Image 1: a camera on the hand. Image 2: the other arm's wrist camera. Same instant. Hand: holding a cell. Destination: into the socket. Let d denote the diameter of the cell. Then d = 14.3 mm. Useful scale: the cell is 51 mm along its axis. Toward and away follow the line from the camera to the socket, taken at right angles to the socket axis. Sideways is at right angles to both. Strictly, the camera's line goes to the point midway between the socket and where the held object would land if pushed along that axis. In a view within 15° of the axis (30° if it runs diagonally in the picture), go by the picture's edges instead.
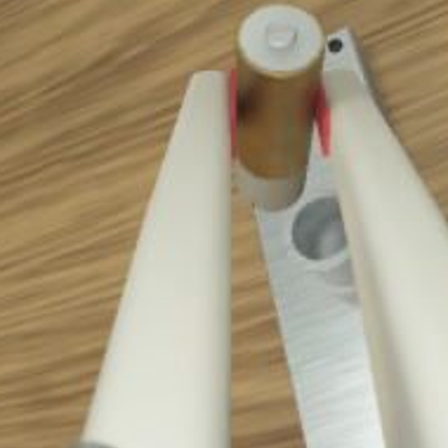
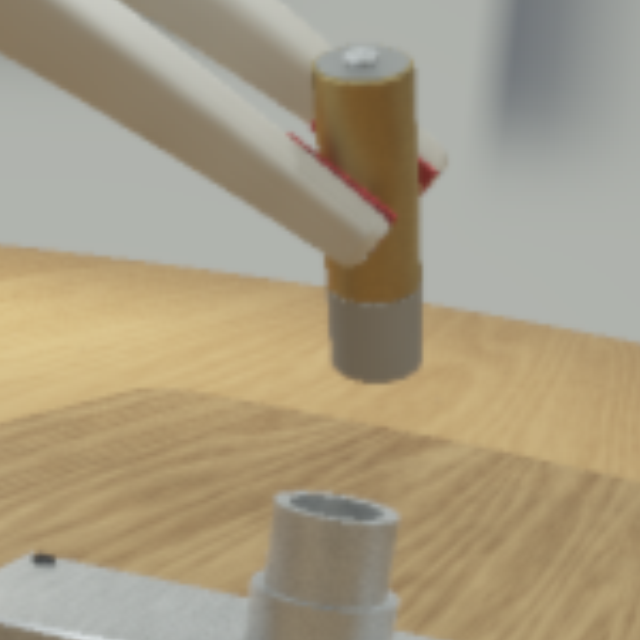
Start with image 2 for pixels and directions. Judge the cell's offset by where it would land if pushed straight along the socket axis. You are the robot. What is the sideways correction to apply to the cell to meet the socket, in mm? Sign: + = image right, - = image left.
-2.9 mm
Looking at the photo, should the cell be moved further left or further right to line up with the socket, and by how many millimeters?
Further left, 2.9 mm
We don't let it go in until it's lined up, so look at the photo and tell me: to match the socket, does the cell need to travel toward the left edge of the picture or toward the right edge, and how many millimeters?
Toward the left edge, 2.9 mm
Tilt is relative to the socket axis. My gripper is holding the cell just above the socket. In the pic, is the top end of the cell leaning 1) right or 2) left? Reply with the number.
2
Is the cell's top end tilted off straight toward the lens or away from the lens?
Toward the lens, 27 degrees.
